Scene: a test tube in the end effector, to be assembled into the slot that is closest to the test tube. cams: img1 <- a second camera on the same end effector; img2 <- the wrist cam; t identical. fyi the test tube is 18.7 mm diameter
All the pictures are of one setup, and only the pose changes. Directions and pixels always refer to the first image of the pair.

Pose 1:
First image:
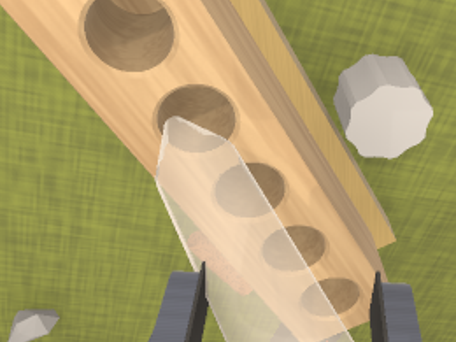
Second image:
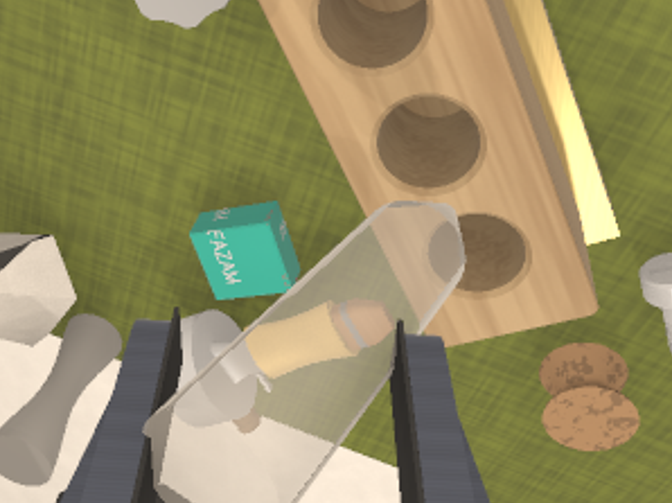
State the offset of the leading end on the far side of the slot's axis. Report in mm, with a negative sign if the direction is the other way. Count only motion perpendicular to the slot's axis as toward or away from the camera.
-7.1

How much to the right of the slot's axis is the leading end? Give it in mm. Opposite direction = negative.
-5.4

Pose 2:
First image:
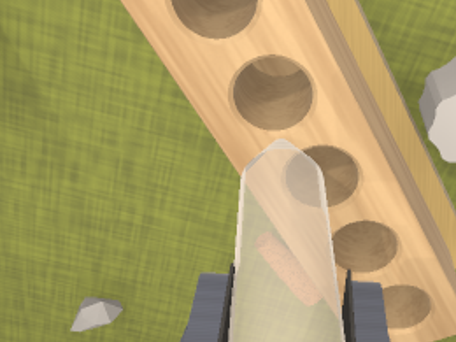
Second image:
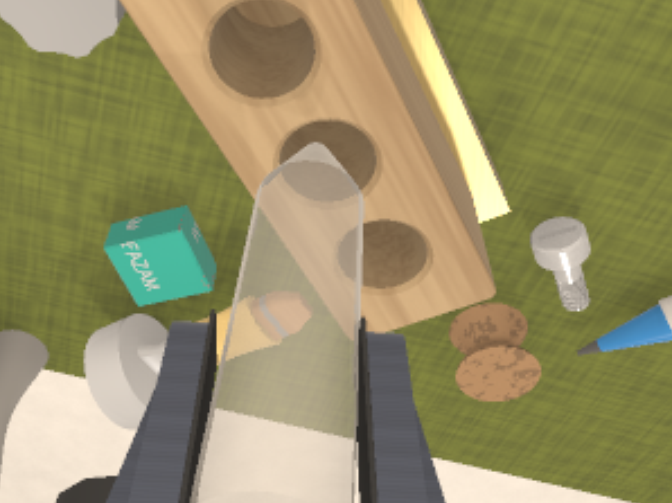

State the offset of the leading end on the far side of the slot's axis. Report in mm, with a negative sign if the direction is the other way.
8.5

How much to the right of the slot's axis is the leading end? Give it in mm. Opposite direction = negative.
3.3

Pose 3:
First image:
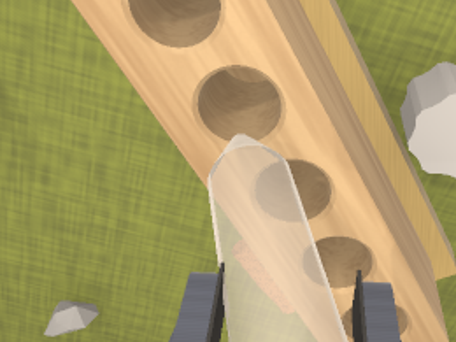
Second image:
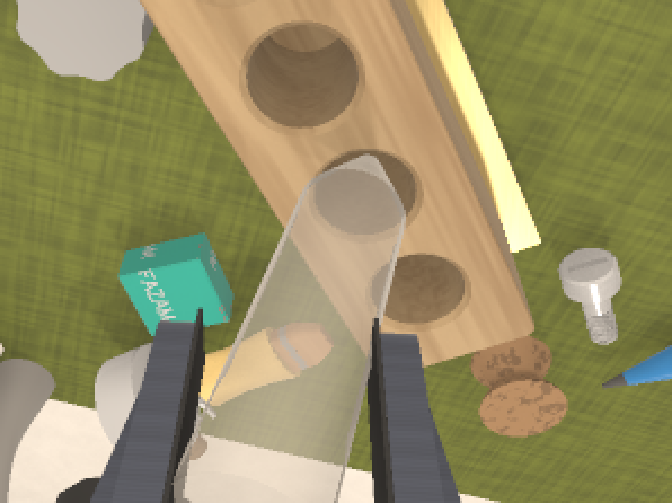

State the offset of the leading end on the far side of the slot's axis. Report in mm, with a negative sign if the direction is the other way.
8.0

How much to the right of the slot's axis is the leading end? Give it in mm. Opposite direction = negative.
1.9
